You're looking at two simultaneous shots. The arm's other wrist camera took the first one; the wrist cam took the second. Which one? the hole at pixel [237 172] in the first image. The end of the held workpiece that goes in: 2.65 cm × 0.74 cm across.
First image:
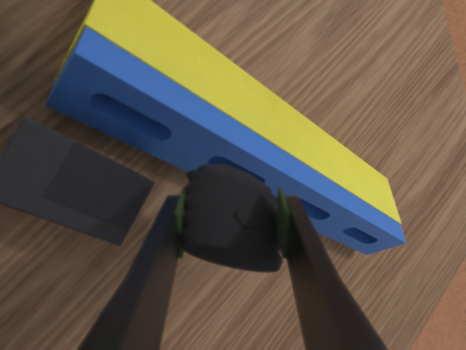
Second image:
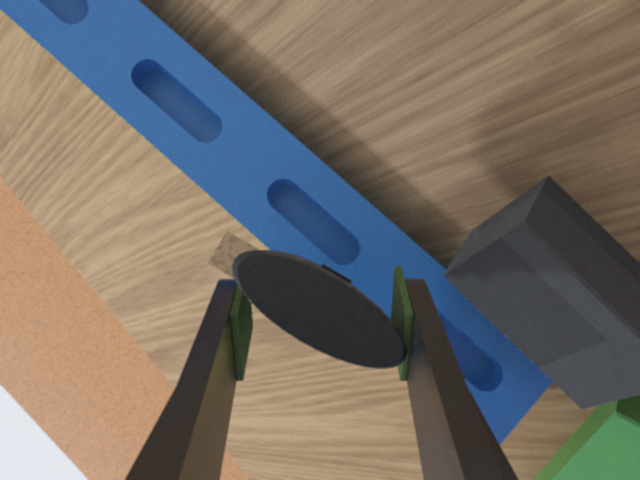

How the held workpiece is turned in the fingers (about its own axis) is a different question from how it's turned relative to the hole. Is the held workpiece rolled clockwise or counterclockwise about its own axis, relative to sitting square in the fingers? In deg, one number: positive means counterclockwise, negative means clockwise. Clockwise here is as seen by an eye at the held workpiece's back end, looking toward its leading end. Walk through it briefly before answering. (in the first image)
Across its leading end, its midline runs from (219, 165) to (250, 177)
Square in the fingers, that would run from (217, 171) to (253, 172)
So it's rolled about 30° clockwise
Answer: -30
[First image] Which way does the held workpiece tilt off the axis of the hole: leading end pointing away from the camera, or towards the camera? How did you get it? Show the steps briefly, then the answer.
Leading end at (235, 171)
20 mm back along its center line: (234, 227)
If it were straight, that would be at (235, 228)
The difference has a component of 1.4 px towards the camera
At about 1.52 px/mm, that's 1.4 / 1.52 = 0.9 mm
Its back end leans asin(0.9 / 20) = 3° that way, so its leading end points away from the camera
Answer: Away
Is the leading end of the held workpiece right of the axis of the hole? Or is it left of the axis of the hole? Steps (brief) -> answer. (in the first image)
Leading end at (235, 171), hole at (237, 172)
Gap along the axis ≈ 11.4 mm
Pushed straight in, it lands at (235, 144)
Its miss has a component of 2.0 px left
Scale that way ≈ 2.76 px/mm
Offset = 2.0 / 2.76 = 0.7 mm
Answer: Left
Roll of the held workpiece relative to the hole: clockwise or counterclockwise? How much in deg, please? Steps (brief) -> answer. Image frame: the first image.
Across its leading end, its midline runs from (219, 165) to (250, 177)
Matched to the hole, that would run from (221, 163) to (248, 179)
So it's rolled about 11° counterclockwise
Answer: Counterclockwise, 11°
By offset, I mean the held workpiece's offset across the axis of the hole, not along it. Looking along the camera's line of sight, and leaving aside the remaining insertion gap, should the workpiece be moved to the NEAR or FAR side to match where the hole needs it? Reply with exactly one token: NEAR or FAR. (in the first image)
FAR
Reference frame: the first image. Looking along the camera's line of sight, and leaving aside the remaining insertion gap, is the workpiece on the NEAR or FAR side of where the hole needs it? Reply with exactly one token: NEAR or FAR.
NEAR
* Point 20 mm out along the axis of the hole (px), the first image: (238, 219)
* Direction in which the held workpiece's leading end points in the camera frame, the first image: [0.03, -0.80, 0.60]
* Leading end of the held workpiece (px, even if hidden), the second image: (317, 295)
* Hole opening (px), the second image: (313, 221)
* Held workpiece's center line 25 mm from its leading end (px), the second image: (319, 308)
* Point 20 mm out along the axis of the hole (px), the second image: (311, 212)
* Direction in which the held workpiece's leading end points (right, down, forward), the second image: [-0.03, 0.03, 1.00]
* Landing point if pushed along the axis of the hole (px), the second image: (317, 293)
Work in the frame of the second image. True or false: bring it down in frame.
False
